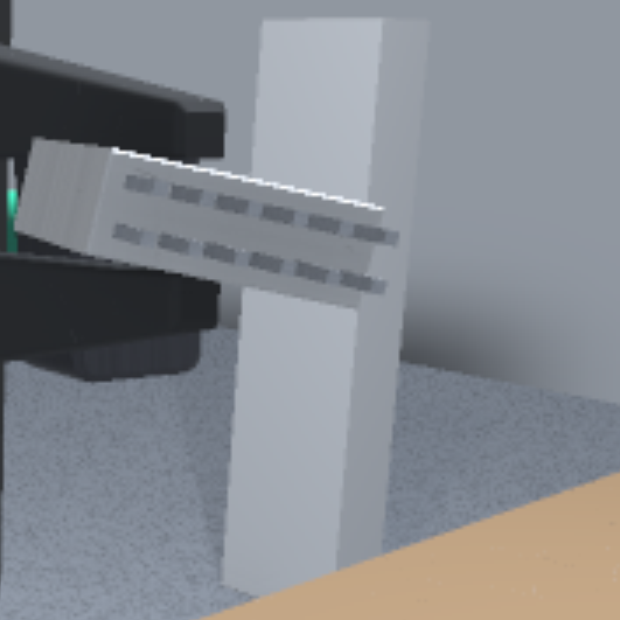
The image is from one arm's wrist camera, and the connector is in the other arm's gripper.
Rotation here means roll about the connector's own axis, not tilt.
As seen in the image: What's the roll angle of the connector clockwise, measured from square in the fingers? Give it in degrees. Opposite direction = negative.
11
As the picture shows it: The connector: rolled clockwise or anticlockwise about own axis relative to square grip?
Clockwise
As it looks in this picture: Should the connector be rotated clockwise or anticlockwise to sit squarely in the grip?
Anticlockwise
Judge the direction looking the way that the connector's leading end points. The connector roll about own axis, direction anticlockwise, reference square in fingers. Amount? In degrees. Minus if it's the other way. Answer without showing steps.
11
